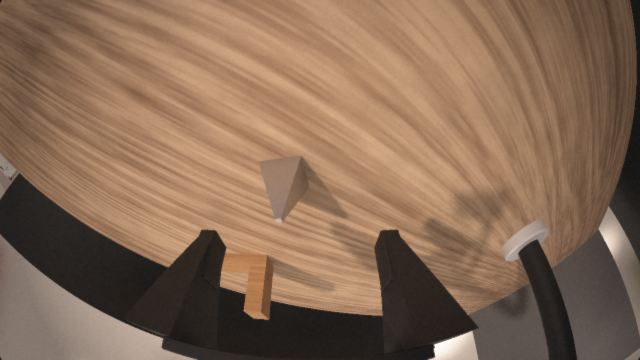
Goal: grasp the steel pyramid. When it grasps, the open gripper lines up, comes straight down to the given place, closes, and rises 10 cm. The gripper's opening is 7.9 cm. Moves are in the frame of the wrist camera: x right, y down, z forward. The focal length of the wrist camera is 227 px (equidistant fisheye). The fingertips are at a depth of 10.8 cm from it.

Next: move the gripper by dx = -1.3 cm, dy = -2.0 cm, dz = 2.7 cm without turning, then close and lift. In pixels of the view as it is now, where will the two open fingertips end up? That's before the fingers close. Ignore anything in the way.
[219, 197] and [346, 197]

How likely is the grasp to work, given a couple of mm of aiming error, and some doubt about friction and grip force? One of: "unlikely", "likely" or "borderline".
likely
